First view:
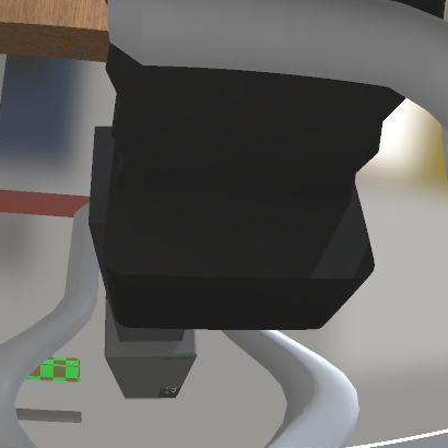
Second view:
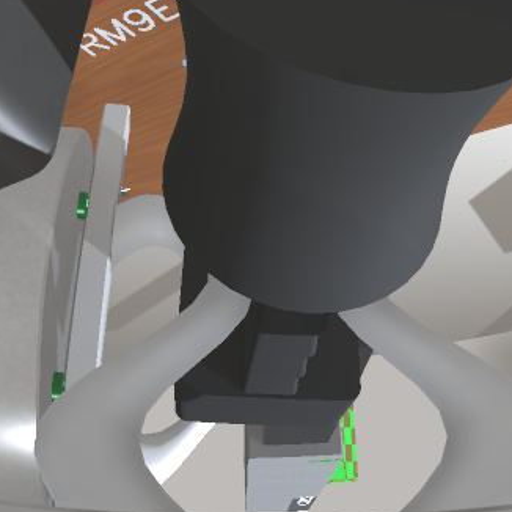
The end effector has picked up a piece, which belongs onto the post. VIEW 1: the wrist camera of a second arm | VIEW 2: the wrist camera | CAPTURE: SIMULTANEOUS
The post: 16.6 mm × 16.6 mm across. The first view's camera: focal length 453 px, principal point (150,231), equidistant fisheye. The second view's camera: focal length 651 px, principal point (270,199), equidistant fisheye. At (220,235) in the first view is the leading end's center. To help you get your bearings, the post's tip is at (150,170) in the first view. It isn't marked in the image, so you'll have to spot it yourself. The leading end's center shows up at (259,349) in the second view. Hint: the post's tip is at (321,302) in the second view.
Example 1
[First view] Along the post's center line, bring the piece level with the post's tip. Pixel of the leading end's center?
(218,239)

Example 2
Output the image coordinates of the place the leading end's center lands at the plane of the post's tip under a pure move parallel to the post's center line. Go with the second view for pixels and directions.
(259,352)

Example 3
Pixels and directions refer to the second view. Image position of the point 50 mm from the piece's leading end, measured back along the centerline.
(313,148)

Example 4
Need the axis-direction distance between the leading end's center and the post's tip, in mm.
1 mm

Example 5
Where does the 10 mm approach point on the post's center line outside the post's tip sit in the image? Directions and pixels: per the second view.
(328,274)

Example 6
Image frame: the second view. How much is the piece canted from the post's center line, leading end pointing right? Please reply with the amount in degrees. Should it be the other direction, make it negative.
-4

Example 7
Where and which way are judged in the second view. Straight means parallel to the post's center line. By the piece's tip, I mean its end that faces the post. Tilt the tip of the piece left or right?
Right

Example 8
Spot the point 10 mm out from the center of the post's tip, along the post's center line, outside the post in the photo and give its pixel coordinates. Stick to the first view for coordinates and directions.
(151,123)

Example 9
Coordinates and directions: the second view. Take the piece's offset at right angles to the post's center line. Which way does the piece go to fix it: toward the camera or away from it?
Away from the camera, 11 mm.

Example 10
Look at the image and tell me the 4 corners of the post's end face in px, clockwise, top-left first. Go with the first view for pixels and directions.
(94,126), (205,125), (215,222), (88,223)

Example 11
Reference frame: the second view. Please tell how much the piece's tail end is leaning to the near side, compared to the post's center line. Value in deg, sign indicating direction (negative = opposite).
-1

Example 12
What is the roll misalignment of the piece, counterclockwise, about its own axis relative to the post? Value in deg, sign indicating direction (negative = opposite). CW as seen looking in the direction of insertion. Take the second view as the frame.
-3

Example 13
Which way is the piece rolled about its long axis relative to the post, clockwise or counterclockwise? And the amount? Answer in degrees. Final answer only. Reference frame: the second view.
Clockwise, 3°

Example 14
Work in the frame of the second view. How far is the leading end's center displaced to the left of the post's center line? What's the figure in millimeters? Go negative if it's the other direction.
9

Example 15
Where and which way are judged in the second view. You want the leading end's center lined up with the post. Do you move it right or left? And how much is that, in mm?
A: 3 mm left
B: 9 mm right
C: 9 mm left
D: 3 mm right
B

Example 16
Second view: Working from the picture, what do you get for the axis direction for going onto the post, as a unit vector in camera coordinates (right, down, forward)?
[-0.04, 0.58, 0.82]

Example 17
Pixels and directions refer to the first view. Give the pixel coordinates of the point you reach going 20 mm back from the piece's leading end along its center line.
(247,121)
